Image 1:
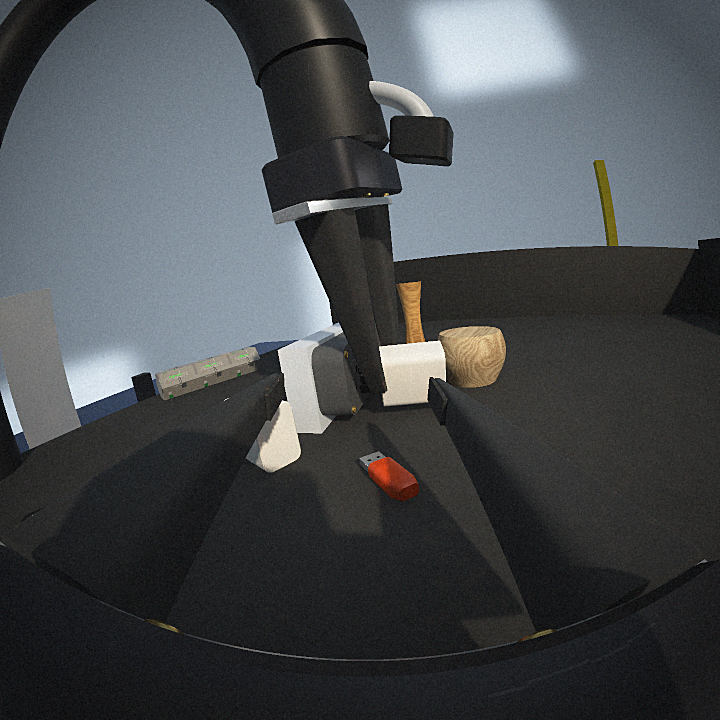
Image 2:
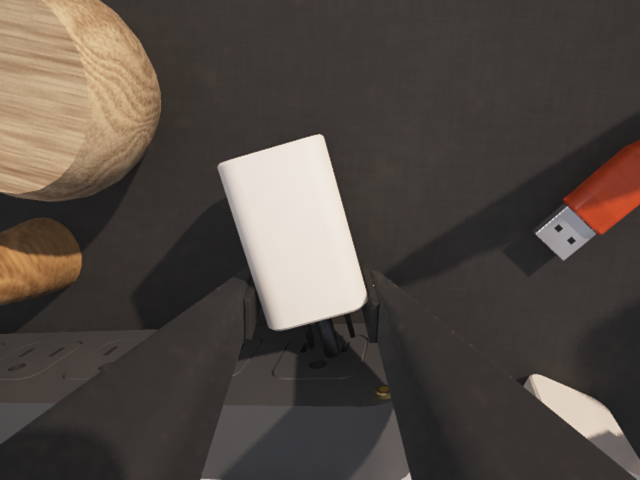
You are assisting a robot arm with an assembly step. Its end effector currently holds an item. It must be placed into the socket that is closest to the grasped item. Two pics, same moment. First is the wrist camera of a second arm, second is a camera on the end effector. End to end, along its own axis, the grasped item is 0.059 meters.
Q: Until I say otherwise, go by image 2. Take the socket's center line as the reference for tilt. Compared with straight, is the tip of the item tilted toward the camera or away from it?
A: The tip is tilted 3° toward the camera.
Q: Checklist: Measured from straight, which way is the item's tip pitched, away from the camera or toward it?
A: The tip is pitched 3° toward the camera.
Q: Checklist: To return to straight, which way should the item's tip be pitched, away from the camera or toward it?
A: The tip should be pitched 3° away from the camera.
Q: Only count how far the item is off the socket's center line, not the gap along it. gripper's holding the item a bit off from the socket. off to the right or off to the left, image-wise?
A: to the right
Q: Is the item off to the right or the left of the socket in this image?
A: The right
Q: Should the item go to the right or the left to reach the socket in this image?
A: The left
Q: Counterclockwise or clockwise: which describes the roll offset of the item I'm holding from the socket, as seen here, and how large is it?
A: Counterclockwise, 12°.
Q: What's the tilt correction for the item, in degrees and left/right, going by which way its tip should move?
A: 9° left
